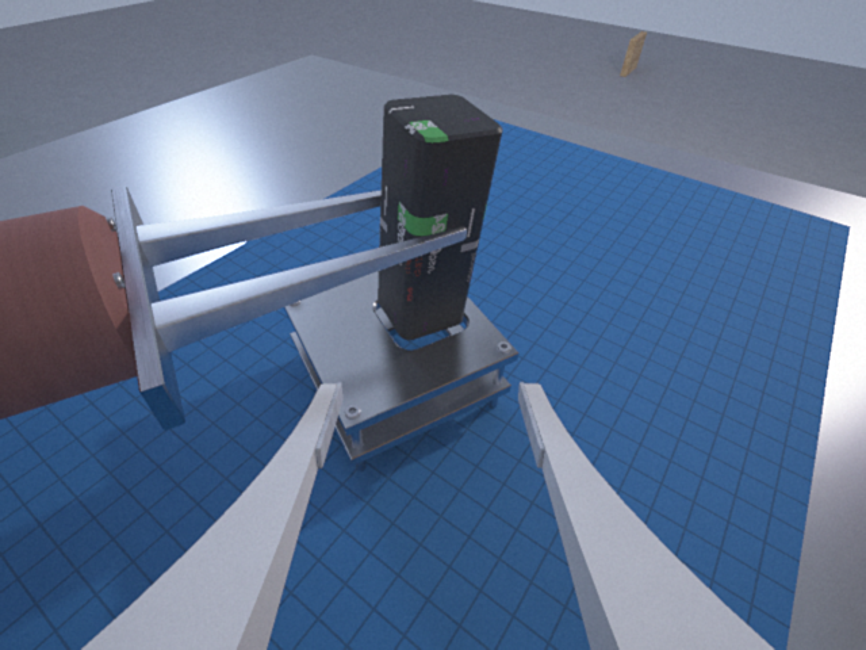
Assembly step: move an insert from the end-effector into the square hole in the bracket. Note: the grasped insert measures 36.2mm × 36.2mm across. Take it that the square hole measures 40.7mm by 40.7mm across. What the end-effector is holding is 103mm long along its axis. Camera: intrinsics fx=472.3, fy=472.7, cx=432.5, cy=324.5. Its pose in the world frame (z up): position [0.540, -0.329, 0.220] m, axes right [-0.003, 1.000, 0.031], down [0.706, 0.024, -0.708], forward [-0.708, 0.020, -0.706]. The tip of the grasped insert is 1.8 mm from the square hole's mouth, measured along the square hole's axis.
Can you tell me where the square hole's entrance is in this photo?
[420, 313]

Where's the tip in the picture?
[419, 311]

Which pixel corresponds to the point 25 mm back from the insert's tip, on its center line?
[423, 274]

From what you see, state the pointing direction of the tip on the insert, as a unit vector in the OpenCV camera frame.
[-0.11, 0.70, 0.71]

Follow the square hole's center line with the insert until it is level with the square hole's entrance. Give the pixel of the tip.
[419, 313]

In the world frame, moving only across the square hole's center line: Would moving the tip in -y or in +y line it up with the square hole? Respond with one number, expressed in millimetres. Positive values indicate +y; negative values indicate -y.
+1

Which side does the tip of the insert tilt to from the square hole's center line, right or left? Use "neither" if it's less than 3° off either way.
Left

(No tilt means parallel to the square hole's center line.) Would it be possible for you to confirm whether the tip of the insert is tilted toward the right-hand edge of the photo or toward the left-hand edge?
It is tilted toward the left-hand edge.

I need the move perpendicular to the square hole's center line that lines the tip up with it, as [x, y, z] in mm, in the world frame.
[0.0, 0.6, 0.0]

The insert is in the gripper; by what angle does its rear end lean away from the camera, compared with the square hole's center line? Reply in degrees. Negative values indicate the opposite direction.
-1

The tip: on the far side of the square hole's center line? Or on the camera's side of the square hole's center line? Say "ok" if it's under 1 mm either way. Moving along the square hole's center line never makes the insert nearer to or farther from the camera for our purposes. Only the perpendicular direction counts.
ok

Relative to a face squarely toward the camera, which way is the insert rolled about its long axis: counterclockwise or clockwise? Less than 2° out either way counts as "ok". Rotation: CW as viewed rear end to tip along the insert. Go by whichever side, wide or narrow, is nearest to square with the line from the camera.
Counterclockwise

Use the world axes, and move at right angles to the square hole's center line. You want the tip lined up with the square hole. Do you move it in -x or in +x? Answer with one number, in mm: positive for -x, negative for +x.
0
